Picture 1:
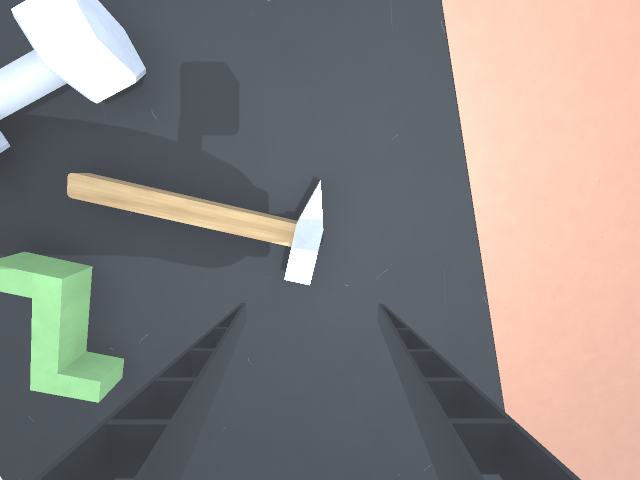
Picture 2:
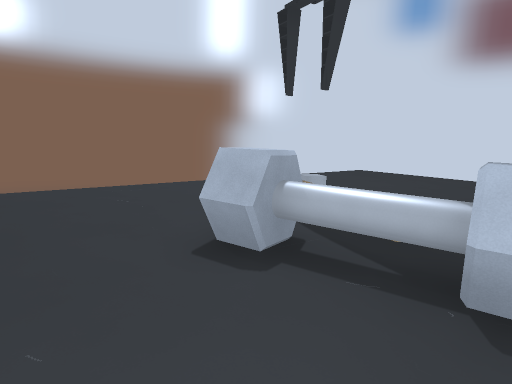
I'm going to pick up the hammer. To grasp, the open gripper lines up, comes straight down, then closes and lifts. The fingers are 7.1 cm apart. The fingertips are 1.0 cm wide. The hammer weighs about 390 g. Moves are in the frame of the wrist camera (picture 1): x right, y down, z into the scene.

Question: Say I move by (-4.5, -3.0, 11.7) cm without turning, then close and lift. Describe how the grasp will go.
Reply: A finger hits the hammer on the way in.

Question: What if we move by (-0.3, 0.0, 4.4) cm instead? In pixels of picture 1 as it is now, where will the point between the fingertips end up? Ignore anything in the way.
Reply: (309, 296)

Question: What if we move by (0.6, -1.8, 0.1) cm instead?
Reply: (323, 278)

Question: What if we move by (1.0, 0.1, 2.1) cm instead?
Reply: (330, 304)

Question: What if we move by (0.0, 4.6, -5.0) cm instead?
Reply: (309, 475)

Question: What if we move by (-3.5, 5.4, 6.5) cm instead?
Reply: (269, 360)

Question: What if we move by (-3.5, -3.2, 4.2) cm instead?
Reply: (263, 249)

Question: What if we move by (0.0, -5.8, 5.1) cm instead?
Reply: (314, 214)
